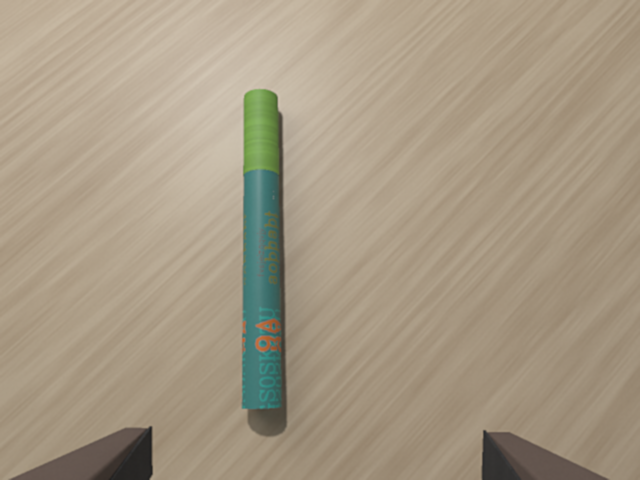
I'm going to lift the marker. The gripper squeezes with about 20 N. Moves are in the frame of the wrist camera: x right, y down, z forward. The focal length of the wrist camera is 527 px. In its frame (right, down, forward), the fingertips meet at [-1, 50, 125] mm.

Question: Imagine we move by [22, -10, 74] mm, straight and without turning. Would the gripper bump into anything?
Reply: No.
